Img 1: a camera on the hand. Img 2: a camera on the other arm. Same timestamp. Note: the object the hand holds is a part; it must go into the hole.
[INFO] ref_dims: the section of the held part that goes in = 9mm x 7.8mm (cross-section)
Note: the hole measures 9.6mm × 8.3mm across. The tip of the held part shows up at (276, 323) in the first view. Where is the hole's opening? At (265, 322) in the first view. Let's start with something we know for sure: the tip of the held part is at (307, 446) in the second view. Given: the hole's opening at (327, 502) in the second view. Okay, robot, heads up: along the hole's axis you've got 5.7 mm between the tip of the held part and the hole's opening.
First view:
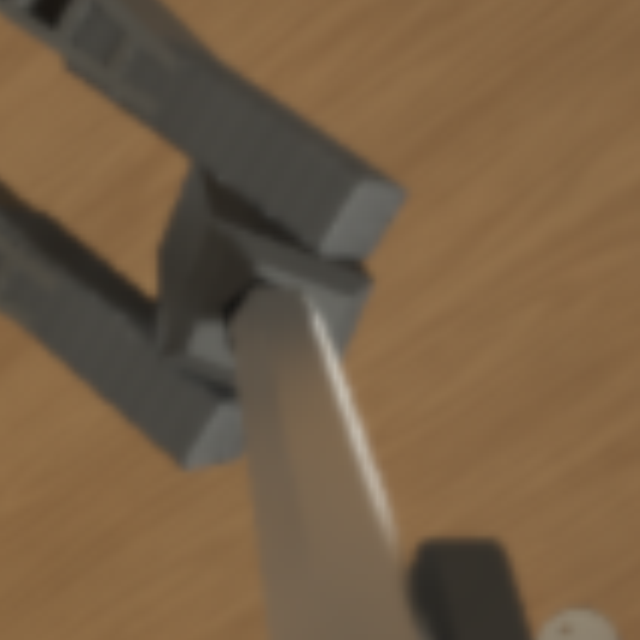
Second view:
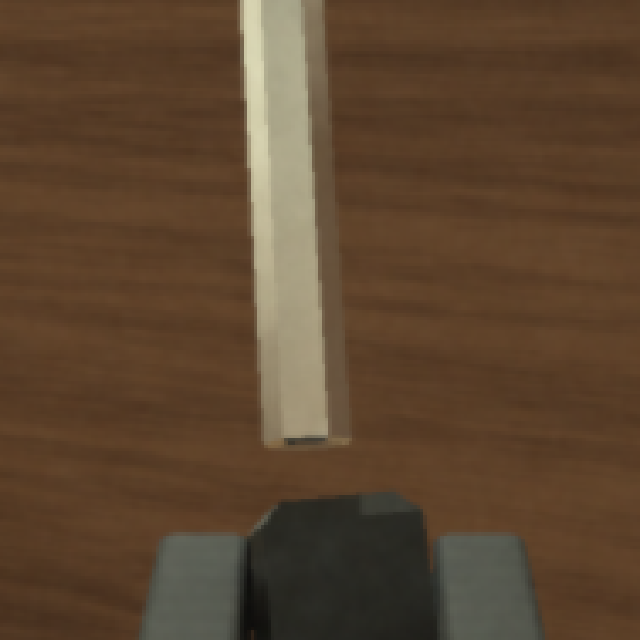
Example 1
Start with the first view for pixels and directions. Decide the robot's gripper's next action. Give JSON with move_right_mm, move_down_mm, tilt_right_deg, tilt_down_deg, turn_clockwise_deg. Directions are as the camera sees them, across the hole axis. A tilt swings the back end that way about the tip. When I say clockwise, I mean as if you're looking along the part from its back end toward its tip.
{"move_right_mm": -0.5, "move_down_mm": 1.3, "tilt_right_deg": 1, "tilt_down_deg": -2, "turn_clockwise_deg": 21}

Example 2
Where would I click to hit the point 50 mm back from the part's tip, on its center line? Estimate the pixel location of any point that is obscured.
(330, 548)

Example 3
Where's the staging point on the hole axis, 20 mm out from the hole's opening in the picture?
(284, 379)

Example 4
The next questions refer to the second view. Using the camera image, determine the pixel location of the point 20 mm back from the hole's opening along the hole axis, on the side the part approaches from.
(308, 309)

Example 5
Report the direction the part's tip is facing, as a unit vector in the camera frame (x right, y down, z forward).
[0.06, 0.96, -0.28]

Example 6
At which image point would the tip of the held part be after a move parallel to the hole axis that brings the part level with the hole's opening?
(313, 503)

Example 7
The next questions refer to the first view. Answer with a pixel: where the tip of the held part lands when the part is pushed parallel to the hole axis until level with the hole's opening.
(271, 310)

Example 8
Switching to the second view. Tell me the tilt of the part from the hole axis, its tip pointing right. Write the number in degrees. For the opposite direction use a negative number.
-2

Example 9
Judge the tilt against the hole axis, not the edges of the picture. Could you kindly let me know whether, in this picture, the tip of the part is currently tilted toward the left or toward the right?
The tip is tilted toward the left.
